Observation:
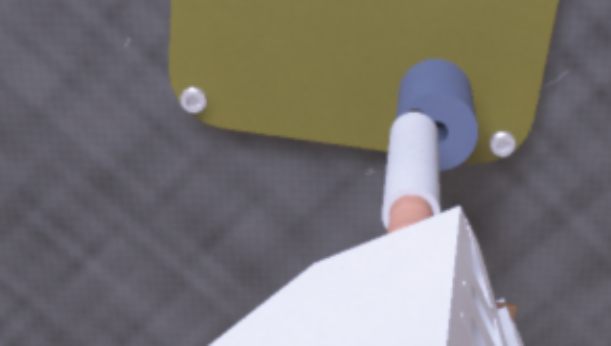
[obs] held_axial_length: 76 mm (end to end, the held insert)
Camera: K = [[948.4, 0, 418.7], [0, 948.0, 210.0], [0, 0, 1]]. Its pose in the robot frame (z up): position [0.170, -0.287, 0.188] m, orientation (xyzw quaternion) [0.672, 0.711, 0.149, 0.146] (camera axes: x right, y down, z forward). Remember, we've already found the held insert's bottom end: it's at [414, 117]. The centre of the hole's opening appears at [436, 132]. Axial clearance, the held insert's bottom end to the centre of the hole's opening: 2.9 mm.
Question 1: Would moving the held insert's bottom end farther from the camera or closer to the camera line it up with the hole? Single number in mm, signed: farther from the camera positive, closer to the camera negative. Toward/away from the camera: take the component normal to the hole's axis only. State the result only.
4
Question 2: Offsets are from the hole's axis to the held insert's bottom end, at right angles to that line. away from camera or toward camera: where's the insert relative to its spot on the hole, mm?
toward camera, 4 mm
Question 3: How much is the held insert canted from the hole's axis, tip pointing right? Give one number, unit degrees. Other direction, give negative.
0
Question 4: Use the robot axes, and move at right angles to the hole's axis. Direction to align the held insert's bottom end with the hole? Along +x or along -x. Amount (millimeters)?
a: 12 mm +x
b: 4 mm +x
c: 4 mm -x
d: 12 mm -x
b
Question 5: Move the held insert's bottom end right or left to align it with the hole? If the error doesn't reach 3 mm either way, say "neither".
right
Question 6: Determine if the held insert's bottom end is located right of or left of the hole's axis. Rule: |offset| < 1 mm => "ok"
left
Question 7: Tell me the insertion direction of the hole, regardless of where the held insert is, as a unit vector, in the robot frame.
[0.00, 0.00, -1.00]
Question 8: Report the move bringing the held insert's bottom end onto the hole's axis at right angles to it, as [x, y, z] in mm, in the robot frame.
[3.5, 4.0, 0.0]
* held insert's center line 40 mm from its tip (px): [411, 211]
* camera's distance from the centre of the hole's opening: 17.0 cm
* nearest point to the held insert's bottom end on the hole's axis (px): [436, 138]
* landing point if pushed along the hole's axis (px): [415, 112]
